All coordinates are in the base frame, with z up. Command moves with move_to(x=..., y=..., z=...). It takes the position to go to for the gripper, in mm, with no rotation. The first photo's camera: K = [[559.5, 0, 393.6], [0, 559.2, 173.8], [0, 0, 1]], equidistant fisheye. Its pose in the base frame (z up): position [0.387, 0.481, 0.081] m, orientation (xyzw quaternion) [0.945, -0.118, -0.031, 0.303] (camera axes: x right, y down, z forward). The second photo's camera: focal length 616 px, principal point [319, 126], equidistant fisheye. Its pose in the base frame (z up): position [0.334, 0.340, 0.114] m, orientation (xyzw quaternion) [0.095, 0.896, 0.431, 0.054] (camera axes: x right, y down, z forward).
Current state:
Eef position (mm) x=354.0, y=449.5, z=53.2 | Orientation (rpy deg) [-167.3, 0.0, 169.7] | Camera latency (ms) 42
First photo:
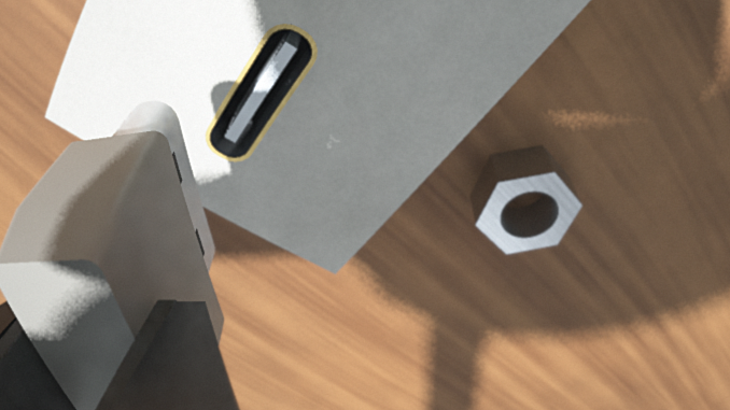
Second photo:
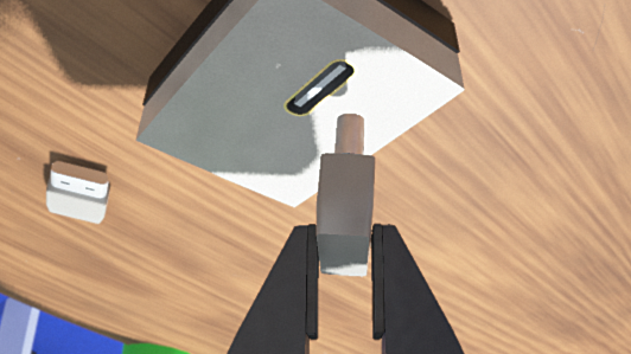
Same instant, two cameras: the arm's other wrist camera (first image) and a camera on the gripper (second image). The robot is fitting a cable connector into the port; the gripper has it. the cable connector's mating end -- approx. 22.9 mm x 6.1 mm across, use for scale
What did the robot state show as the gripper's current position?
x=354.0, y=449.5, z=53.2
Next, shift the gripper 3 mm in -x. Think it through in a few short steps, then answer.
Now at x=354.0, y=449.5, z=53.2
Move by x=-3.0, y=0.0, z=0.0
x: 354.0 - 3.0 = 351.0
y: 449.5 + 0.0 = 449.5
z: 53.2 + 0.0 = 53.2
Answer: move_to(x=351.0, y=449.5, z=53.2)
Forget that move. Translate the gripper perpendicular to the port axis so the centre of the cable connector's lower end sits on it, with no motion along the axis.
move_to(x=361.7, y=450.1, z=53.2)
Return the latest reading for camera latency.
42 ms
